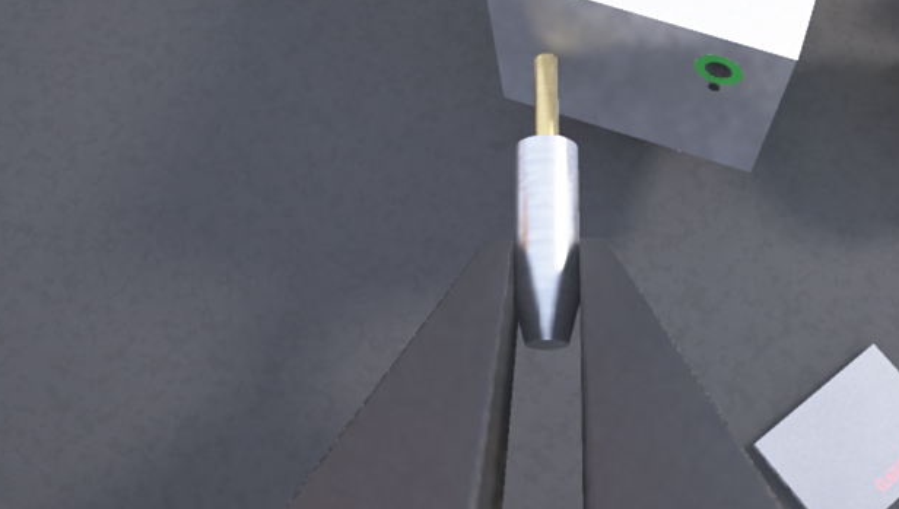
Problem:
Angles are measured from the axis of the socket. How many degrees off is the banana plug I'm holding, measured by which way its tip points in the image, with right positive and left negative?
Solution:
-20°
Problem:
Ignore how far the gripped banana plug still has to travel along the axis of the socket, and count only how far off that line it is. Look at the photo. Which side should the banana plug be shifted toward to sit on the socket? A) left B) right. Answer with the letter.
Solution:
B
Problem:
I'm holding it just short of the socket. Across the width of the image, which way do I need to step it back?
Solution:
To the right.
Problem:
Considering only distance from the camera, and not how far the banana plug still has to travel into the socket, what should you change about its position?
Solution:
Move it closer to the camera
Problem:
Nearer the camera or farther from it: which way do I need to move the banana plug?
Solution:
Nearer the camera.
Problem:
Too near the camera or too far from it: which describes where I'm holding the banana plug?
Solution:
Too far from it.
